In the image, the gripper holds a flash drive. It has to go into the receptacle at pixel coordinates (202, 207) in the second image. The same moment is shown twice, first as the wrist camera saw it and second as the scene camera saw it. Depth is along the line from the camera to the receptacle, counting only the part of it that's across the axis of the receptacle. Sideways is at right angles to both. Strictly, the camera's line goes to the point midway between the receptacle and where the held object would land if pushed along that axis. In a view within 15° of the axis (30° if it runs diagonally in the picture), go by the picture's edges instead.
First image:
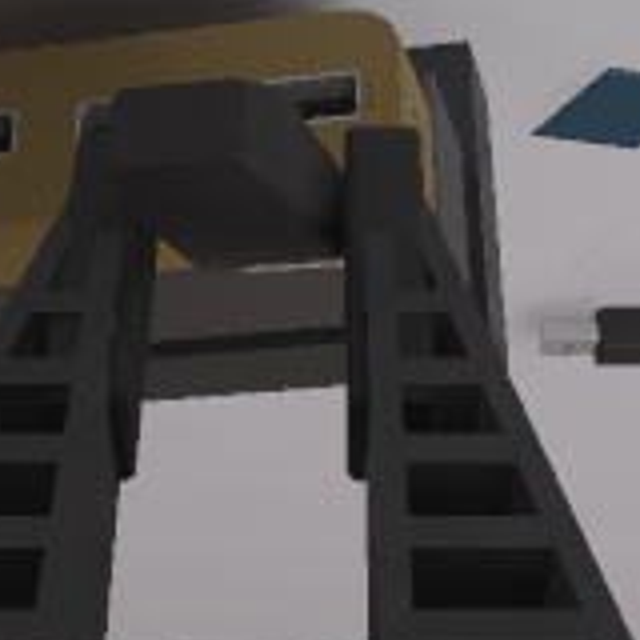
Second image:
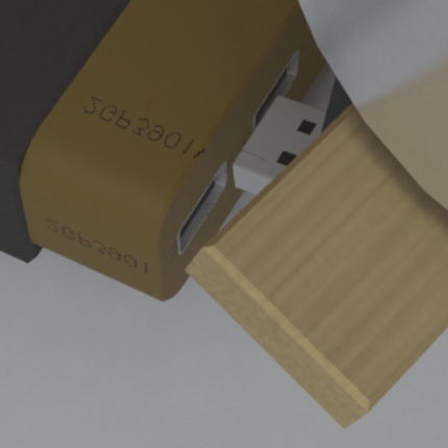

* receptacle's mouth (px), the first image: [303, 99]
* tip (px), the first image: [297, 248]
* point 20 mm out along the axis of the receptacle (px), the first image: [262, 24]
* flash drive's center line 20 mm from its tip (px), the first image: [250, 199]
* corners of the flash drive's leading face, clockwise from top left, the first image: [243, 231], [352, 223], [353, 265], [243, 273]
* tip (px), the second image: [255, 140]
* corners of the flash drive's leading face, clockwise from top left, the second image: [277, 93], [279, 117], [233, 187], [230, 163]
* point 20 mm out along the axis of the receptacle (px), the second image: [336, 266]
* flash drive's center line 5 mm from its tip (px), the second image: [292, 153]
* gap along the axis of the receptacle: 8.4 mm
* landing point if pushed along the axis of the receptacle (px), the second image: [194, 114]
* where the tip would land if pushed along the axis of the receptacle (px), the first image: [315, 273]
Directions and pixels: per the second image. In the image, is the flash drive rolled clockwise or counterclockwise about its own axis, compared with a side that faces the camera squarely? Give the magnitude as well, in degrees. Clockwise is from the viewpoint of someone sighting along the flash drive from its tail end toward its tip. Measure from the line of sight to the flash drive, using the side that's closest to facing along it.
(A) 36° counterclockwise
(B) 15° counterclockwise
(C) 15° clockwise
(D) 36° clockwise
D
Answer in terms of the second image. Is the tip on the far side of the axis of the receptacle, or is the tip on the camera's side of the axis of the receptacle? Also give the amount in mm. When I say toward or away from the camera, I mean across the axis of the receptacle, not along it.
18.6 mm to the camera's side
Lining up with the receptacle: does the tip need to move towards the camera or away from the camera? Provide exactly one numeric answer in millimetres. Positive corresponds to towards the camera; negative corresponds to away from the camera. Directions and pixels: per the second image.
-18.6
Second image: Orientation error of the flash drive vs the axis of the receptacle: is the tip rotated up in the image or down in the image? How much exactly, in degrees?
3° down
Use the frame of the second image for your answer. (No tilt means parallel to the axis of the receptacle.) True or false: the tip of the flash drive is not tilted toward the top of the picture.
True
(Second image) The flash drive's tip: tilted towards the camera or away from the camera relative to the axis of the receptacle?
away
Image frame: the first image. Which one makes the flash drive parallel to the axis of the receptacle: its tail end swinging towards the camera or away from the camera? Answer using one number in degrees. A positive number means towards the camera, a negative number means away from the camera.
-5
